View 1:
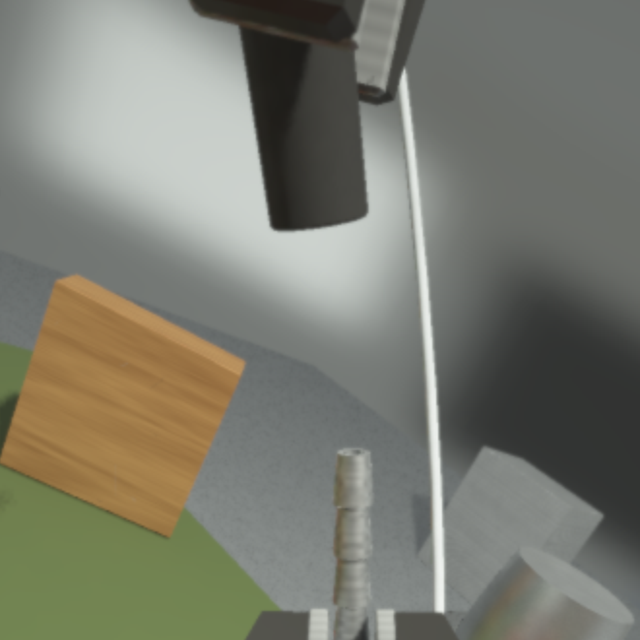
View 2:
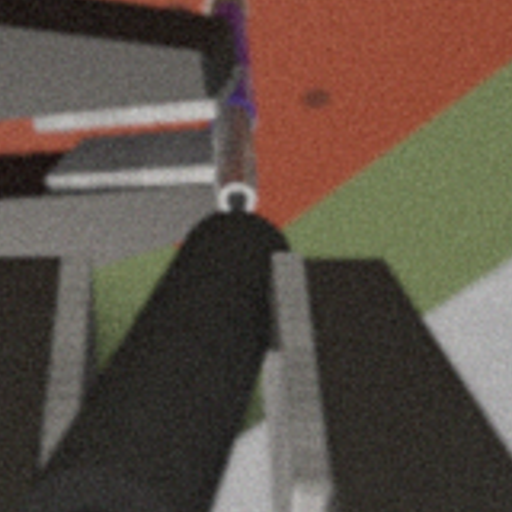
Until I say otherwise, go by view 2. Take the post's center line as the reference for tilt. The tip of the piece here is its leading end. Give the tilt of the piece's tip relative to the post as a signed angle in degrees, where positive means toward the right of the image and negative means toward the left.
+10°
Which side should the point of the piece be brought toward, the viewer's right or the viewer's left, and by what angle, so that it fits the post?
The viewer's left, 10°
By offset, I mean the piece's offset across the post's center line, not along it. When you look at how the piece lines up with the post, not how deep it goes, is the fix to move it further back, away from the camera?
Yes
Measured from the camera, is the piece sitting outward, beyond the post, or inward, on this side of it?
Inward
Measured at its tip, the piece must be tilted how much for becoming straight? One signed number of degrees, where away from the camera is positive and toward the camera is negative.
-6°
